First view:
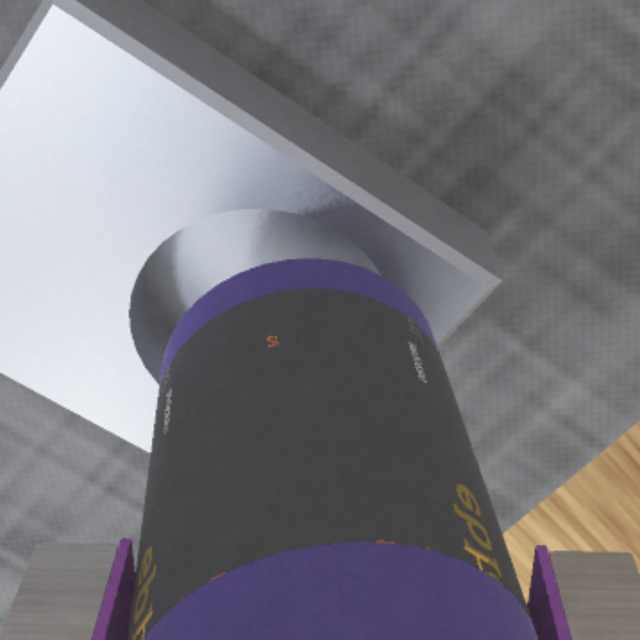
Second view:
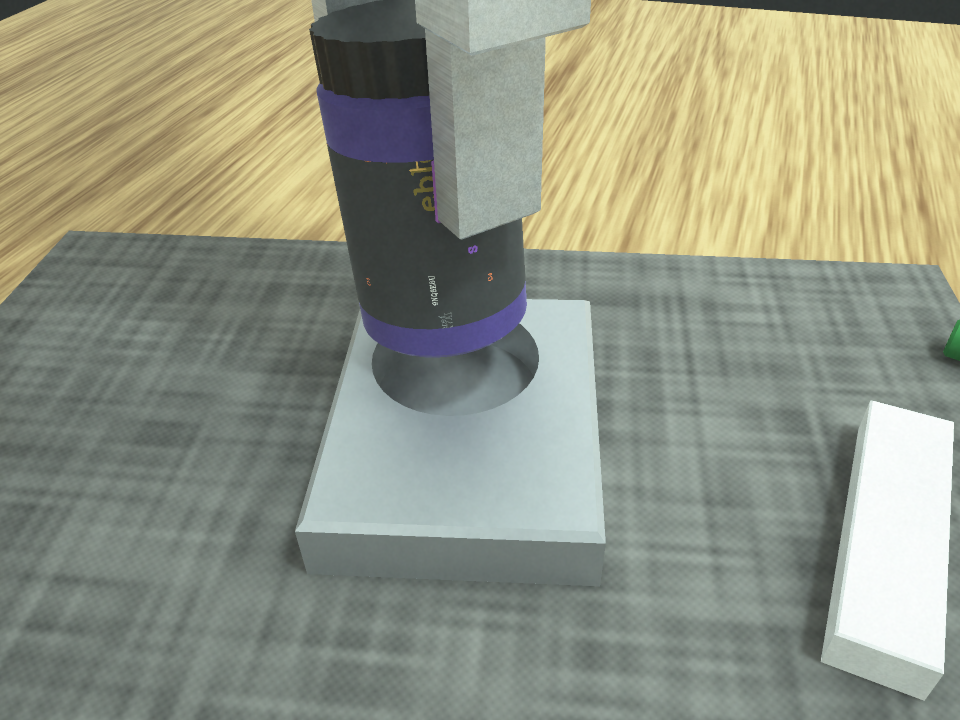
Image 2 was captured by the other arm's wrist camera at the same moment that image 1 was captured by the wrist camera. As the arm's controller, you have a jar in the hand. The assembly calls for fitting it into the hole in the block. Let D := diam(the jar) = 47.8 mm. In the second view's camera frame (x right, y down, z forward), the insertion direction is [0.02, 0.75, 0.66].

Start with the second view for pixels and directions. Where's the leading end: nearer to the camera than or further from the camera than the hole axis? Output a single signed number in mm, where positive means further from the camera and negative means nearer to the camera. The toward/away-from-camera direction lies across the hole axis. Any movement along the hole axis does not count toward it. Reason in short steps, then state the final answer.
The second view: leading end at (445, 313), hole at (455, 356)
The first view: leading end at (300, 369), hole at (261, 325)
Let g be the gap along the axis, d the offset away from the second view's camera, and s the offset to the right in the second view
s ≈ -2.1 mm
In the second view it looks 12.6 mm out along the axis: 0.76 g + 0.65 d = 12.6
In the first view it looks 7.9 mm across the axis (right is positive): 0.94 d - 0.34 s = 7.9
Solving: g = 10.0 mm, d = 7.6 mm
Answer: 7.6
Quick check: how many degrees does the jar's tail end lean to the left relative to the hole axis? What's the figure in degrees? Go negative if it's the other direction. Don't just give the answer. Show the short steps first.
Leading end at (445, 313)
50 mm back along its center line: (424, 148)
If it were straight, that would be at (434, 156)
The difference has a component of 10.4 px to the left
At about 3.95 px/mm, that's 10.4 / 3.95 = 2.6 mm
Its tail end leans asin(2.6 / 50) = 3° that way, so its leading end points to the right
Answer: 3
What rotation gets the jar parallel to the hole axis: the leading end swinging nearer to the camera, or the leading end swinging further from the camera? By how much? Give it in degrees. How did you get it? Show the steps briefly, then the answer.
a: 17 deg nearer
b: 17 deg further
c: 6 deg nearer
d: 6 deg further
Leading end at (445, 313)
50 mm back along its center line: (424, 148)
If it were straight, that would be at (434, 156)
The difference has a component of 9.2 px further from the camera
At about 1.81 px/mm, that's 9.2 / 1.81 = 5.1 mm
Its tail end leans asin(5.1 / 50) = 6° that way, so its leading end points nearer to the camera
Answer: d
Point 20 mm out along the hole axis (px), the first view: (250, 400)
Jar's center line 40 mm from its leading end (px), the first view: (322, 571)
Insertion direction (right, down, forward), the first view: [0.01, -0.38, 0.92]
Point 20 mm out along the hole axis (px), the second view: (452, 301)
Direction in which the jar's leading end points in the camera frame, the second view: [0.08, 0.81, 0.58]
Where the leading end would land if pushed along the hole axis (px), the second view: (447, 340)
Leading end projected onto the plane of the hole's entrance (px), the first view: (303, 333)
